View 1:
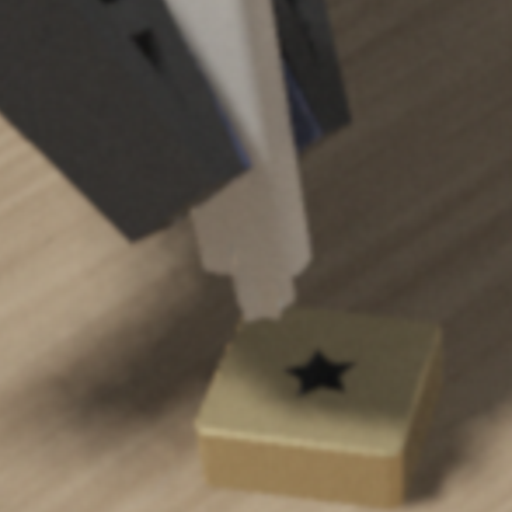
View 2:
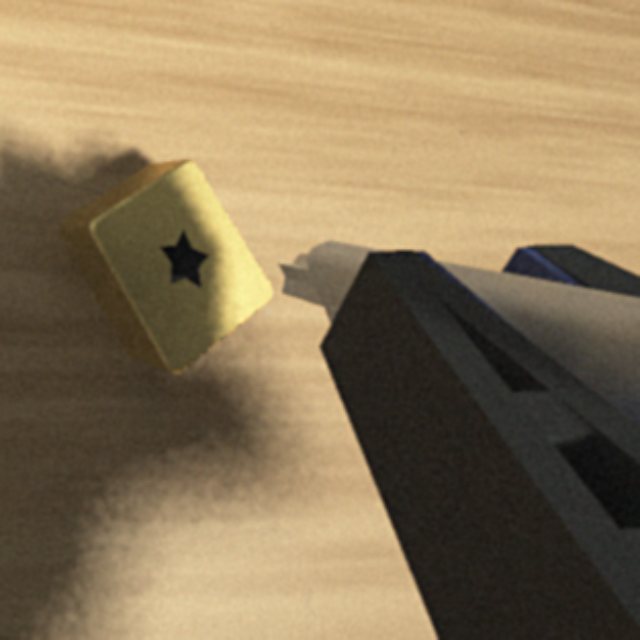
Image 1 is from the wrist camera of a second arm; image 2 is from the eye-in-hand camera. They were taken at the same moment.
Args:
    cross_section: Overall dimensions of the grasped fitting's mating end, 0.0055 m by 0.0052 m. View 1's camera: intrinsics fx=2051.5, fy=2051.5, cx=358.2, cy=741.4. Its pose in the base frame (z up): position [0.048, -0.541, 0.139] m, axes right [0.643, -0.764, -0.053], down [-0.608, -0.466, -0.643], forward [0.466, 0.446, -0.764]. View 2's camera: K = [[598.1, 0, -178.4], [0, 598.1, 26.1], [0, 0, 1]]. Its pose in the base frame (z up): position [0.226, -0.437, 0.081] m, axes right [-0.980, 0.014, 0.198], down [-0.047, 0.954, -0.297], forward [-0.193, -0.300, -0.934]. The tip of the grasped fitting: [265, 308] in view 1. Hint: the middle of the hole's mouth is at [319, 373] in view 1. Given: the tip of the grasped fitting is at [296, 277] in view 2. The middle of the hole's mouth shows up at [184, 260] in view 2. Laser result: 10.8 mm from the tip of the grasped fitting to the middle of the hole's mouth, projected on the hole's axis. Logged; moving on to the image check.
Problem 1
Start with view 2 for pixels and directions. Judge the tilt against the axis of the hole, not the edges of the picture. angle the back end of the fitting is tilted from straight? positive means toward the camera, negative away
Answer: +2°
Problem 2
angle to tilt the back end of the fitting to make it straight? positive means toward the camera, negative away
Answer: -2°
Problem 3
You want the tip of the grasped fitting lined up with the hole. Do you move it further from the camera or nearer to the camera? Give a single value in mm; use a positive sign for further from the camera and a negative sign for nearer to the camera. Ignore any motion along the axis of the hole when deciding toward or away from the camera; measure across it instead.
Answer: -5.3
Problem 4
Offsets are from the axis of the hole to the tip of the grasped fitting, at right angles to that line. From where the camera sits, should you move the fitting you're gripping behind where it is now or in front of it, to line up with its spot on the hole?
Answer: In front
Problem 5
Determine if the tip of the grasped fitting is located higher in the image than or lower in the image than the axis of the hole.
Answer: Lower
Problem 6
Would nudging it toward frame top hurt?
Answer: No
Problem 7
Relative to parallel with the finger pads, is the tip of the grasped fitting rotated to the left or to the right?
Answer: Left
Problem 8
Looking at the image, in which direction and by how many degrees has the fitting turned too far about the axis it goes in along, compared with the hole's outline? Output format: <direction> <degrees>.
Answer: clockwise 8
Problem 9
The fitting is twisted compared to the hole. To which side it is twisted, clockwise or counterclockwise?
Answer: Clockwise
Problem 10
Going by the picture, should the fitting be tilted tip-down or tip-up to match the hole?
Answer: tip-down
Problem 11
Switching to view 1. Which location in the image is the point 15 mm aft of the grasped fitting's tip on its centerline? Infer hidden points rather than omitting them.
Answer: [238, 160]
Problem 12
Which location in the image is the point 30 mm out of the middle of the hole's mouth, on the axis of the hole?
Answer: [296, 106]
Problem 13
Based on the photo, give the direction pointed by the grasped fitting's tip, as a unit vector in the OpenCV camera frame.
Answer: [0.13, 0.73, 0.67]
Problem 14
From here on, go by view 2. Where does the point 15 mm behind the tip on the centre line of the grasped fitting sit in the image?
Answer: [445, 317]
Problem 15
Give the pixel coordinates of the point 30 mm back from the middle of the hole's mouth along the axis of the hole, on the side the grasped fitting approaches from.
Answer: [451, 284]
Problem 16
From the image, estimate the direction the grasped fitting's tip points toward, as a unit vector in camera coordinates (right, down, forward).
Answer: [-0.15, 0.16, 0.98]
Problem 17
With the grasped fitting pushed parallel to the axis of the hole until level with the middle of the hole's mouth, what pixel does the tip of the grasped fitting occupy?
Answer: [220, 269]
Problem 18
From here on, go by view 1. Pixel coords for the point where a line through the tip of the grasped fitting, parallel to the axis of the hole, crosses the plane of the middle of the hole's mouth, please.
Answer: [275, 397]
